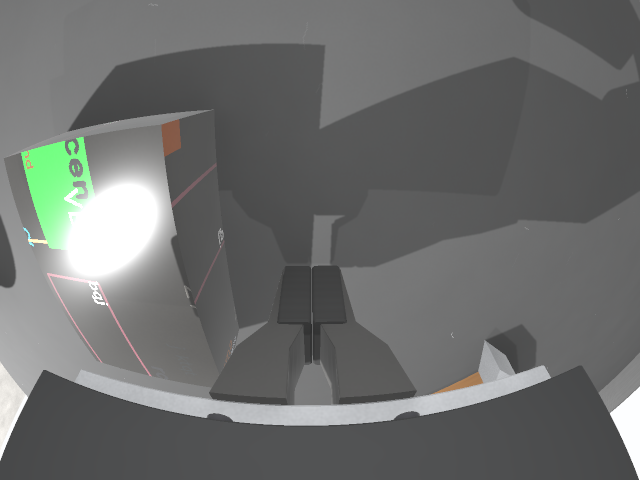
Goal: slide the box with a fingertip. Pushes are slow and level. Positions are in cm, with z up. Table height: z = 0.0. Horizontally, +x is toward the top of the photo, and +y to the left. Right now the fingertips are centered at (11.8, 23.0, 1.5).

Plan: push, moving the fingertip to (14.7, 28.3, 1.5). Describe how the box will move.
It slides, and turns counterclockwise by about 20° (seen from above).

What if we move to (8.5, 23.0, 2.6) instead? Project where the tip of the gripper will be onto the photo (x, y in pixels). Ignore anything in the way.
(313, 370)

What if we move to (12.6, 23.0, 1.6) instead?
(311, 270)

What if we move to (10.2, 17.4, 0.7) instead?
(447, 298)

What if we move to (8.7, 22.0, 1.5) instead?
(337, 346)
